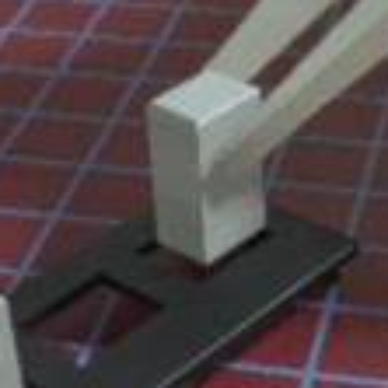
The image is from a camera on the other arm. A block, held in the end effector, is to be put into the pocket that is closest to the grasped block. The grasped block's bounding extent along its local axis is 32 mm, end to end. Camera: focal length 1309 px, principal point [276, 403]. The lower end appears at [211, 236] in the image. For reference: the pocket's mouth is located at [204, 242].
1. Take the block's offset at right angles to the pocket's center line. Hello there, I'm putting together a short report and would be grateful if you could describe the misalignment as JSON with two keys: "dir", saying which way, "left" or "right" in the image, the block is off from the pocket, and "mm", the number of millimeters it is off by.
{"dir": "right", "mm": 1}
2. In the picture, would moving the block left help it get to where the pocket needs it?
Yes
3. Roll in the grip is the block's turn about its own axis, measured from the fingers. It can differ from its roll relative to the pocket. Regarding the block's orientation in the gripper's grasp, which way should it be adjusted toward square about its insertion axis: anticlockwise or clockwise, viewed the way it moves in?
Clockwise
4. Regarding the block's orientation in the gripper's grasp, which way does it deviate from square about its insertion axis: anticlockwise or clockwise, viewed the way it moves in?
Anticlockwise
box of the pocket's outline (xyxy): [131, 202, 276, 285]
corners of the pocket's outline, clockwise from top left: [131, 251], [208, 202], [276, 233], [200, 285]
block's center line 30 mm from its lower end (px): [204, 102]
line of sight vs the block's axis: 57°
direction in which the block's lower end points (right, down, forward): [0.02, 0.76, 0.65]
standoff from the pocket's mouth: 0 mm
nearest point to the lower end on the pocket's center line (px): [204, 241]
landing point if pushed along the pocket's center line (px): [211, 237]
